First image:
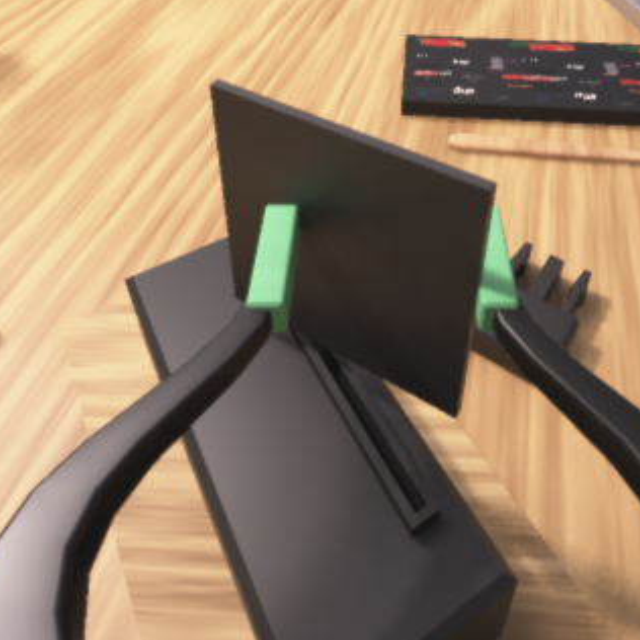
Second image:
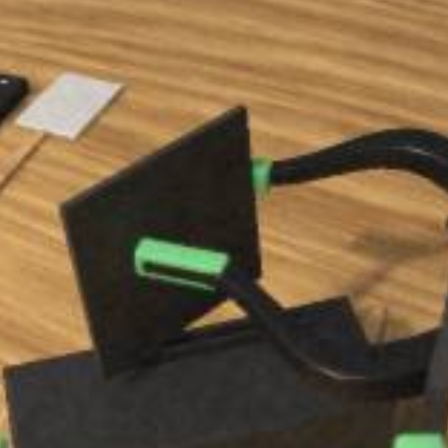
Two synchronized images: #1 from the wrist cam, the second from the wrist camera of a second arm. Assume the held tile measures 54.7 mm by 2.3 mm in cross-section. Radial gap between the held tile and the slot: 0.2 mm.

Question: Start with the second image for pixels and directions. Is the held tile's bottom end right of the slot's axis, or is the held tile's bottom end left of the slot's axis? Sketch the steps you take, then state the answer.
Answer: Leading end at x=184, y=325, slot at x=206, y=335
Gap along the axis ≈ 3.5 mm
Pushed straight in, it lands at x=185, y=334
Its miss has a component of 20.5 px left
Scale that way ≈ 3.7 px/mm
Offset = 20.5 / 3.7 = 5.5 mm
=> Left
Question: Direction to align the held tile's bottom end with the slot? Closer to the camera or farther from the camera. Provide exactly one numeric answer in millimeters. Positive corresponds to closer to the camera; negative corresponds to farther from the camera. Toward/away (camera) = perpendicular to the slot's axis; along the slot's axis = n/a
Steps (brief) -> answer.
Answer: The second image: leading end at x=184, y=325, slot at x=206, y=335
The first image: leading end at x=339, y=350, slot at x=344, y=384
Let g be the gap along the axis, d the offset away from the second image's camera, and s the offset to the right in the second image
s ≈ -5.5 mm
In the second image it looks 3.1 mm out along the axis: 0.68 g + 0.74 d + 0.01 s = 3.1
In the first image it looks -0.7 mm across the axis (right is positive): 0.95 d + 0.31 s = -0.7
Solving: g = 3.5 mm, d = 1.1 mm
=> 1.1
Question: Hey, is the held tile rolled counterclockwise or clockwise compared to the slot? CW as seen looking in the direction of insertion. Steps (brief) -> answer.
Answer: Across its leading end, its midline runs from x=103, y=379 to x=259, y=276
Matched to the slot, that would run from x=85, y=349 to x=282, y=302
So it's rolled about 27° counterclockwise
=> Counterclockwise
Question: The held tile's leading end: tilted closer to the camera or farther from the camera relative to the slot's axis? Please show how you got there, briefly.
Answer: If it were straight, the held tile would be seen about 43° from end-on
It's seen about 46° from end-on
Its back end leans 46 - 43 = 3° farther from the camera, so its leading end points closer to the camera
=> Closer
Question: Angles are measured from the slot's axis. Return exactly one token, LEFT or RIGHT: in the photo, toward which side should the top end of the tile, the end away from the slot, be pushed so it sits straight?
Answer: RIGHT
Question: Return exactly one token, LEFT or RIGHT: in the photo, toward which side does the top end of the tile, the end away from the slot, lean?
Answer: LEFT
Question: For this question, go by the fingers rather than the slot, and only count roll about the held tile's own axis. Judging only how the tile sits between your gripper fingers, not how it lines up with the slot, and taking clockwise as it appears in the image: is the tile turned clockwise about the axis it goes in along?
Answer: Yes
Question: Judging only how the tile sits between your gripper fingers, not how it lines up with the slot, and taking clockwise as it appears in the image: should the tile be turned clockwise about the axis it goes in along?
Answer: No
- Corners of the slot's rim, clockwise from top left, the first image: x=281, y=293, x=291, y=288, x=427, y=504, x=415, y=513
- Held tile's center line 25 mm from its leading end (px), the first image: x=339, y=264
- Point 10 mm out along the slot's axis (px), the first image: x=343, y=355
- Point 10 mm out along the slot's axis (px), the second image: x=204, y=310
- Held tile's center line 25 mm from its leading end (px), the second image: x=173, y=255
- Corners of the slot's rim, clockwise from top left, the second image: x=105, y=353, x=302, y=311, x=305, y=318, x=107, y=360
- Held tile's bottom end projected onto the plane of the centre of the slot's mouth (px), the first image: x=339, y=359
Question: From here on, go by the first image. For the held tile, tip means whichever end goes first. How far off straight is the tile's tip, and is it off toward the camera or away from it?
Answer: 3°, toward the camera
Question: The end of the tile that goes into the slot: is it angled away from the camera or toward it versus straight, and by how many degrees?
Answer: Toward the camera, 3°
